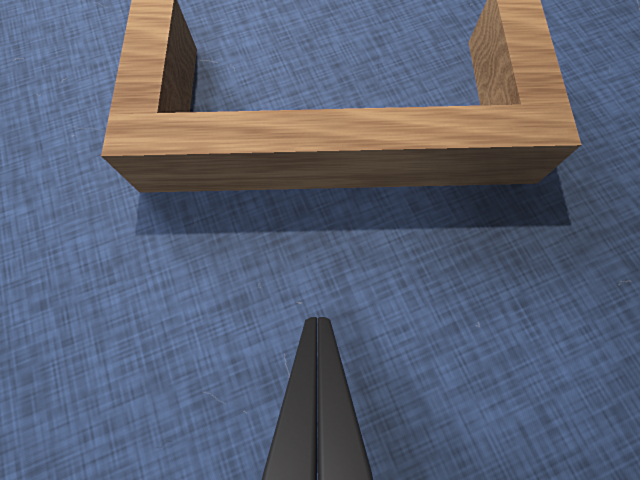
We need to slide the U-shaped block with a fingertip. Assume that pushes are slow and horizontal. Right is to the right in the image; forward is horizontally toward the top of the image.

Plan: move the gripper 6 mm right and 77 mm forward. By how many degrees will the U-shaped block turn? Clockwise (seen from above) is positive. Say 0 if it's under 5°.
0
